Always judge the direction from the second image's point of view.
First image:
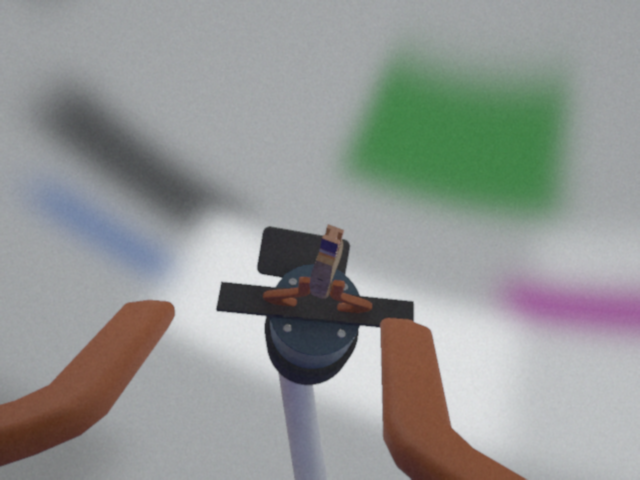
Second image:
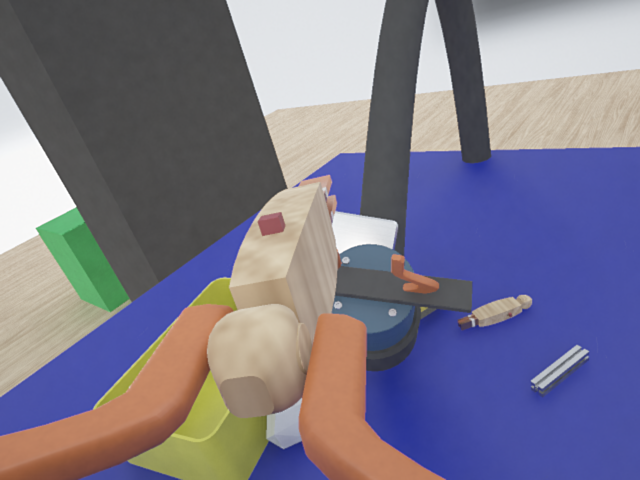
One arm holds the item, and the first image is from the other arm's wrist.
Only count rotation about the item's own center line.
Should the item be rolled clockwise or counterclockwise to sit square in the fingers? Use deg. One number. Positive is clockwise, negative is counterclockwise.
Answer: 16
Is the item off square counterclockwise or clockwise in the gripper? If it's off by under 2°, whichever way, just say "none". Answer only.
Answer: Counterclockwise
